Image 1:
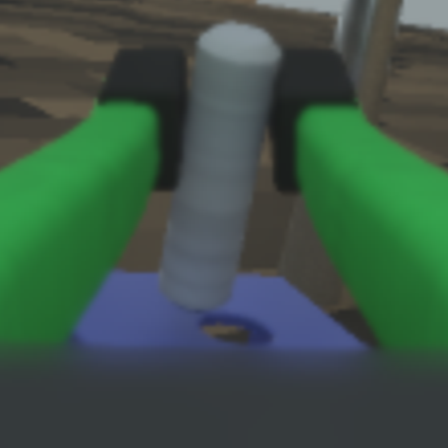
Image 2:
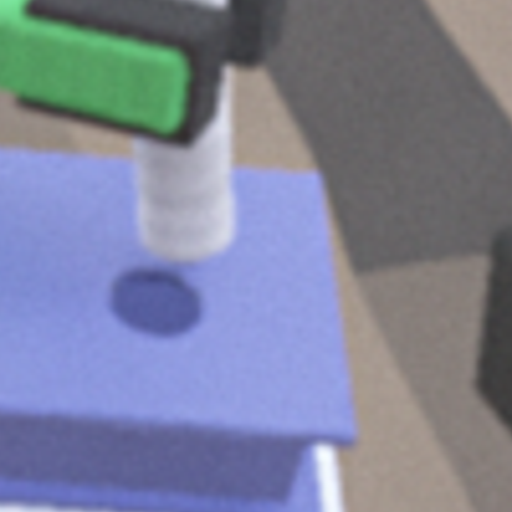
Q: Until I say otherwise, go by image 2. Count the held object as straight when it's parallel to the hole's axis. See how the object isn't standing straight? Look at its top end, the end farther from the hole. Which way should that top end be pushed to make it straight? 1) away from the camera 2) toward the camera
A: 2
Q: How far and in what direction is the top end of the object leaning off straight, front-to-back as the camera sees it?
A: 4° away from the camera
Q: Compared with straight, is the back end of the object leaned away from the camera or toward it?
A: Away from the camera
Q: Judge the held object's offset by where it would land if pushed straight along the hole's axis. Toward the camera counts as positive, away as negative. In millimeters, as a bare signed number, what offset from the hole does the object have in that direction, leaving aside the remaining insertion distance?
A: -5.5
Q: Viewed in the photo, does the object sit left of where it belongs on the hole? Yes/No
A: No
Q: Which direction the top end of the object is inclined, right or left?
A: It is inclined to the left.
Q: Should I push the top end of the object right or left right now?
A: Right
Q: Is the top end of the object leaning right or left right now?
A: Left
